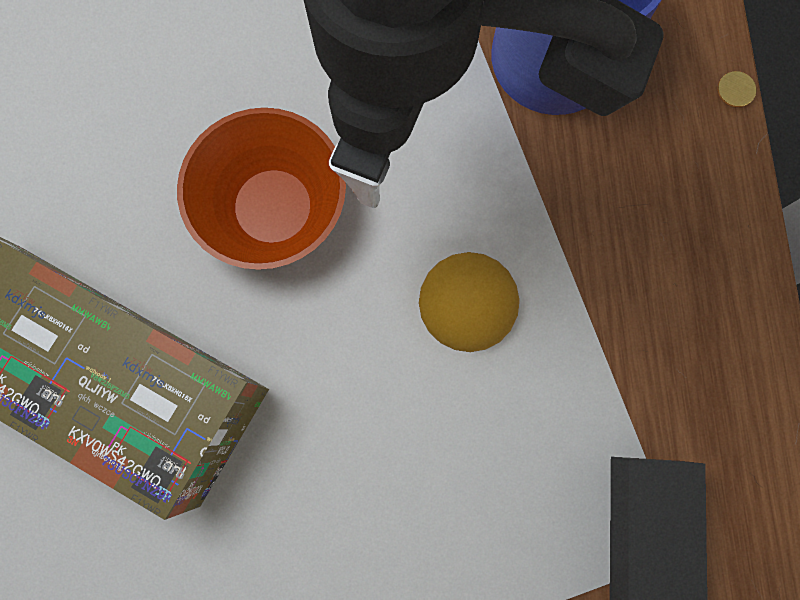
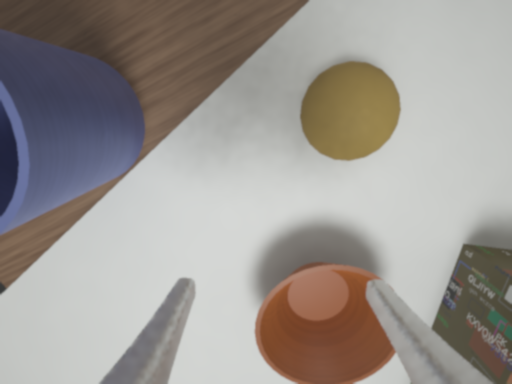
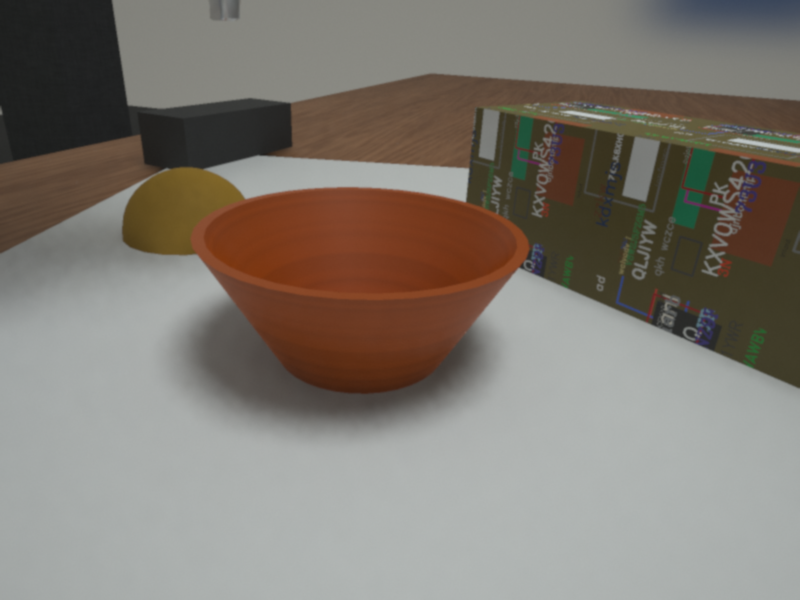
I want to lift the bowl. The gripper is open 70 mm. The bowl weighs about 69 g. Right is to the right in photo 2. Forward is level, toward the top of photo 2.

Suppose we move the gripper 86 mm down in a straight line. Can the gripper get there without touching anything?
Yes
